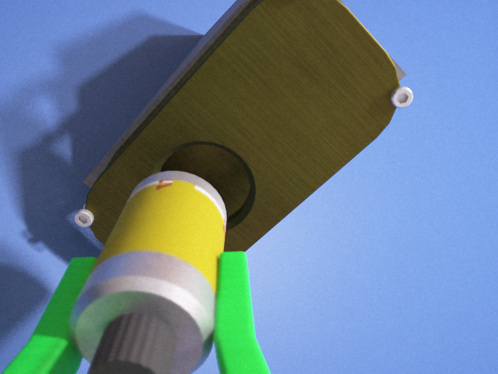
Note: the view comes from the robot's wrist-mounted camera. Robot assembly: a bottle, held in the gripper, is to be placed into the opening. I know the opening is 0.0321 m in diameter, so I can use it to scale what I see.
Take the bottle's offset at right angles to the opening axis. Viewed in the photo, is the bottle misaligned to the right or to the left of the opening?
Left

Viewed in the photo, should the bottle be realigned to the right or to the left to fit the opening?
Right
